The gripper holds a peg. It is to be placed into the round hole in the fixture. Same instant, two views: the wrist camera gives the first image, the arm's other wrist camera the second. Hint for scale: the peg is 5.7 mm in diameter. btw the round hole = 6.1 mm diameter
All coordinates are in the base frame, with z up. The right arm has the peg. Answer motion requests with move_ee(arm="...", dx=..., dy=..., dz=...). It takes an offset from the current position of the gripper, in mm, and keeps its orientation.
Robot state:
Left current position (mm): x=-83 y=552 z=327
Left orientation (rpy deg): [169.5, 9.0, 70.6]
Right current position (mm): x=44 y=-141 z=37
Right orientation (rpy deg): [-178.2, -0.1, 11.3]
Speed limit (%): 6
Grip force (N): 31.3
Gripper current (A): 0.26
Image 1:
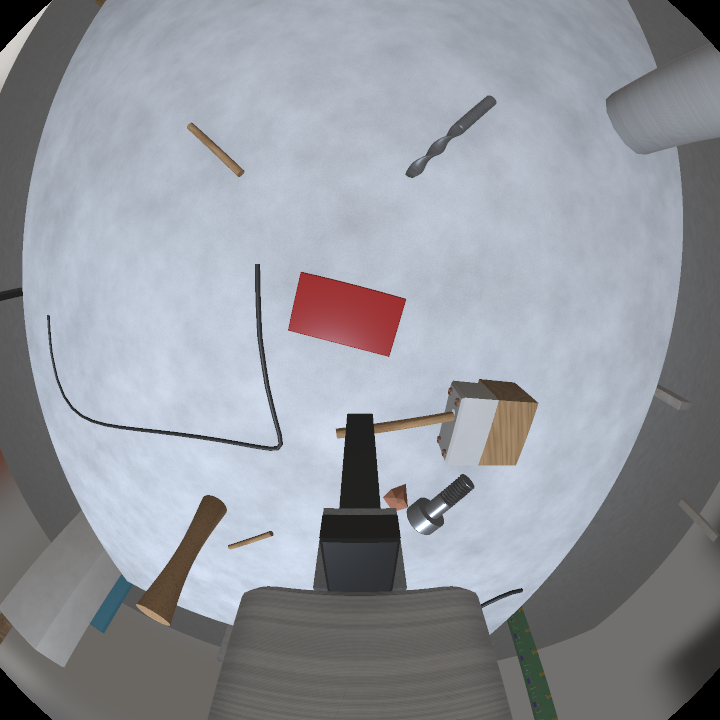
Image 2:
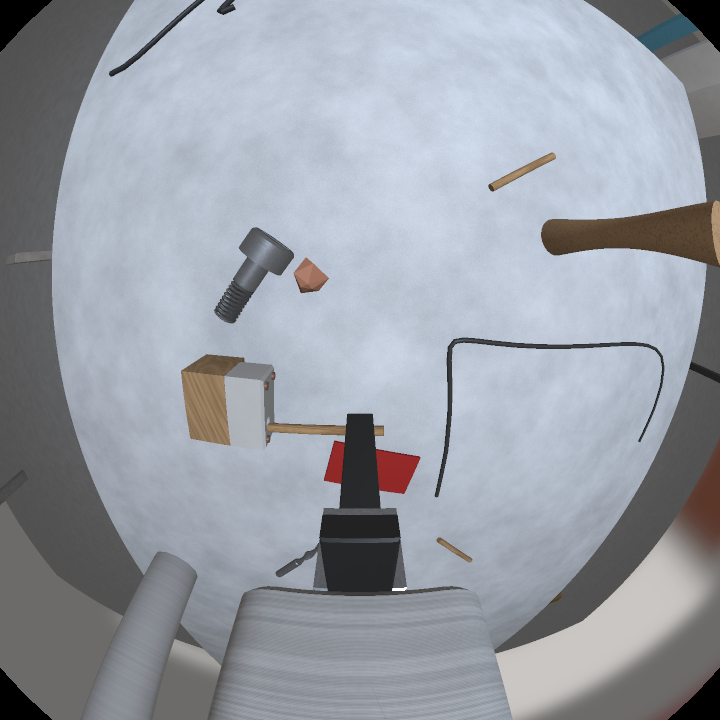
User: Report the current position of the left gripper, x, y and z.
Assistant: x=-83 y=552 z=327

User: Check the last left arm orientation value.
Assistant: [169.5, 9.0, 70.6]
